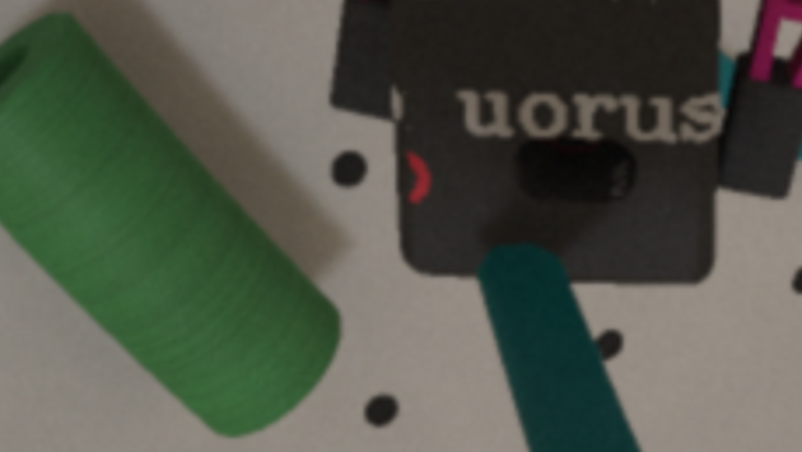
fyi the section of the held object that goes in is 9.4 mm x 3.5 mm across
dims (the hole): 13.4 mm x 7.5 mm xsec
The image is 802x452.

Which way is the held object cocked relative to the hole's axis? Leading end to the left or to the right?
left

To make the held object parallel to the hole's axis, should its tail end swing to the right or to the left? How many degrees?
left, 17°

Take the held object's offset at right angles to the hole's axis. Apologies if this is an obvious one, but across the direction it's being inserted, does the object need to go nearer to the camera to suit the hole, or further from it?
nearer

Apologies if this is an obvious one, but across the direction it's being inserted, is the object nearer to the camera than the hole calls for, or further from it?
further

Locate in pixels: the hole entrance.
(574, 170)

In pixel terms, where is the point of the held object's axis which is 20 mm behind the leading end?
(547, 350)

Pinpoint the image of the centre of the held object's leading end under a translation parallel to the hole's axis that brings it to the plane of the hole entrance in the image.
(514, 249)

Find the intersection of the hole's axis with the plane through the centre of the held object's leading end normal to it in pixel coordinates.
(574, 173)

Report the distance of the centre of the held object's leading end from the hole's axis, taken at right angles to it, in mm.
11.7 mm
